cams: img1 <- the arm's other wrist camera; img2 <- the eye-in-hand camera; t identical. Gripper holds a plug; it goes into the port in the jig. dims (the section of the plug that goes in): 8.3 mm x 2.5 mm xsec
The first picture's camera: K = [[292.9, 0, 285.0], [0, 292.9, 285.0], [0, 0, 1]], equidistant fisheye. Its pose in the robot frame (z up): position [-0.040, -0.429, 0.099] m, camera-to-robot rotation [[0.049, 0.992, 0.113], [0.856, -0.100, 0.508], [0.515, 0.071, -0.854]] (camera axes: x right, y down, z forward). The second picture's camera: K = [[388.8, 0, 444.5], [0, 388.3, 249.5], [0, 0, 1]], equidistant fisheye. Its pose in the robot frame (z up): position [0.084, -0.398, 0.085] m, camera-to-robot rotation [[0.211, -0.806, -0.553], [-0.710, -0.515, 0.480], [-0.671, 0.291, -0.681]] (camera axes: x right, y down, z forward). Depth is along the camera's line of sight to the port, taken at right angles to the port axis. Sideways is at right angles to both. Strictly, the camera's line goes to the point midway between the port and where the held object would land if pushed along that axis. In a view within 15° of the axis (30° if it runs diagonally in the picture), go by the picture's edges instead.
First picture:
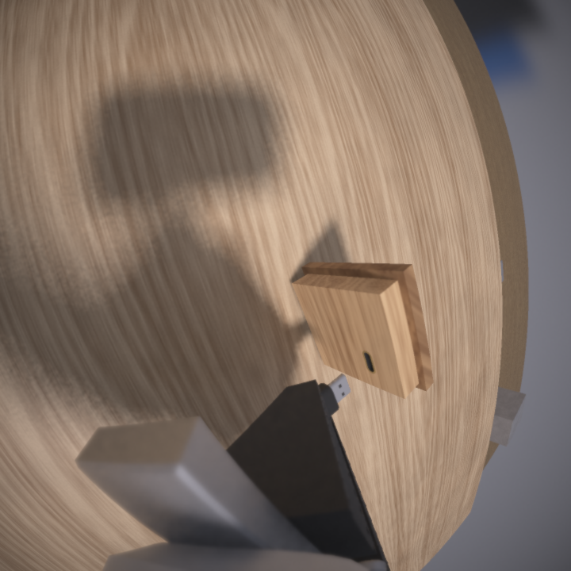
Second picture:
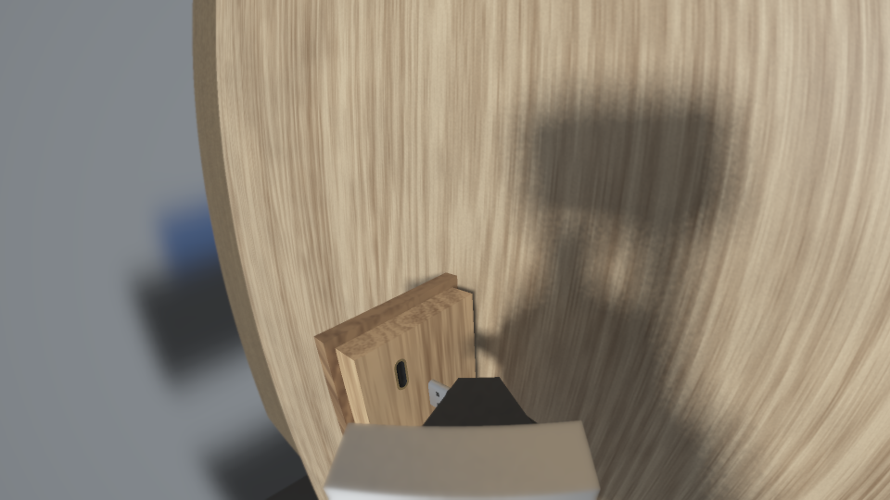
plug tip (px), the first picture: [346, 382]
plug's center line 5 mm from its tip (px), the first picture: [335, 392]
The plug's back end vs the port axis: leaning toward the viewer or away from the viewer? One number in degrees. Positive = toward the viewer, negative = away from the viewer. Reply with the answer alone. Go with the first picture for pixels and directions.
0
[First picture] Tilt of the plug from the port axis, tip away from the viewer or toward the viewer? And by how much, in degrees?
0°
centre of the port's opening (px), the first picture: [369, 362]
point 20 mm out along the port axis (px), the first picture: [327, 398]
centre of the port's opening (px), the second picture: [401, 374]
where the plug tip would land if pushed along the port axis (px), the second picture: [401, 374]
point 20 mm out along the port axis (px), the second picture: [457, 405]
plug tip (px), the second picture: [431, 391]
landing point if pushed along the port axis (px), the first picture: [369, 362]
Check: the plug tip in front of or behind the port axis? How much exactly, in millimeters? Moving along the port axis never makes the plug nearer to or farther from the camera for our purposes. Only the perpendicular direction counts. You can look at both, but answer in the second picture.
0.0 mm
